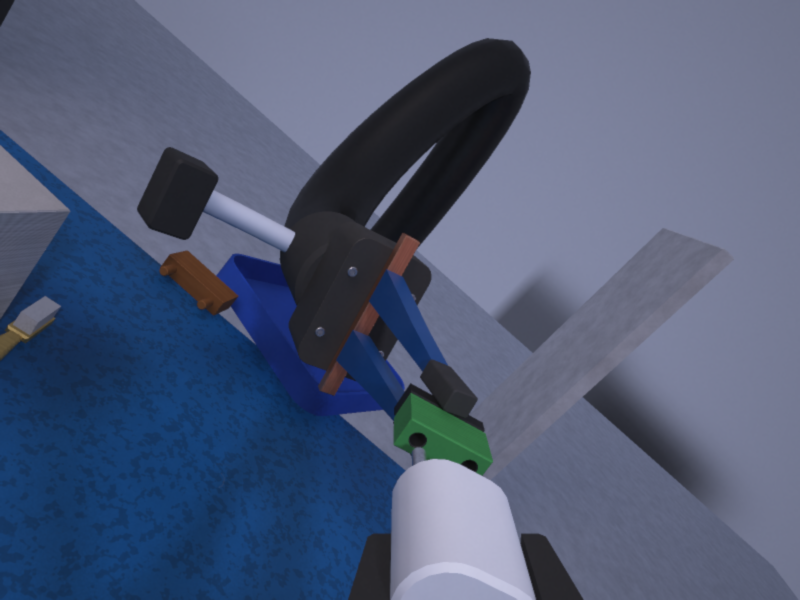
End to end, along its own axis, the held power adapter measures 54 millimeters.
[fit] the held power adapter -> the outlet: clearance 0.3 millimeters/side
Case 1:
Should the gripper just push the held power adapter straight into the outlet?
Yes. It's lined up and straight, so guide it straight in.

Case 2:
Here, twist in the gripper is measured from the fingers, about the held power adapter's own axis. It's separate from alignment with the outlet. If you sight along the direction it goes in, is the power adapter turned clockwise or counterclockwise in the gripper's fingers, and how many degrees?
Clockwise, 31 degrees

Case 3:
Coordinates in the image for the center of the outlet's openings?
(443, 454)

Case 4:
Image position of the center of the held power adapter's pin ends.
(445, 466)

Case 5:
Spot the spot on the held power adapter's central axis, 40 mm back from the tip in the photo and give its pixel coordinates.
(459, 569)

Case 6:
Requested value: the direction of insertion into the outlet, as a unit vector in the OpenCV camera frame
[0.00, -0.31, 0.95]

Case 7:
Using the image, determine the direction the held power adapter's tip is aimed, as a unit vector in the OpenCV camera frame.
[0.00, -0.31, 0.95]

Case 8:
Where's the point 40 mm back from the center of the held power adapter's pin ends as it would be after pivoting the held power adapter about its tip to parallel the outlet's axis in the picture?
(458, 569)

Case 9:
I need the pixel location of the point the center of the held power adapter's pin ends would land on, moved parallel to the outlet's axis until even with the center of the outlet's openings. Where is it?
(444, 453)
